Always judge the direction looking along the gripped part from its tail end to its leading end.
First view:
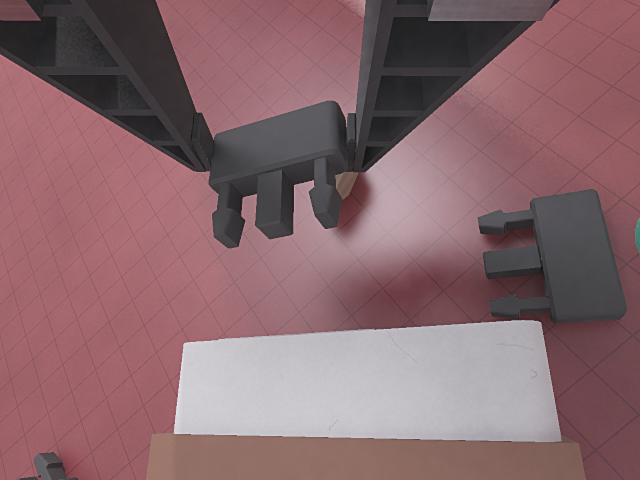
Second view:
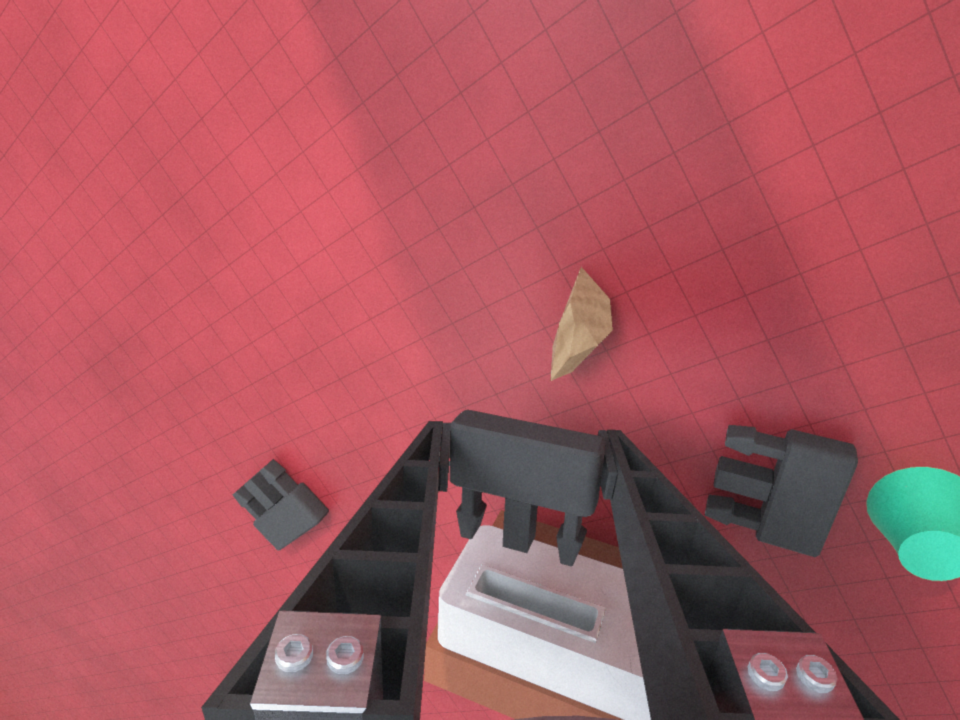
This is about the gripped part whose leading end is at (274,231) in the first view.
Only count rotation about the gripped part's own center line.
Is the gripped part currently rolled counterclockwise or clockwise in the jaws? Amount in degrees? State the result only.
clockwise, 20.8 degrees

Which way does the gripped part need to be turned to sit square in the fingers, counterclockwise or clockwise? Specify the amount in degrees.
counterclockwise, 20.8 degrees

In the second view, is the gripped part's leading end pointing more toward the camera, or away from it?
away
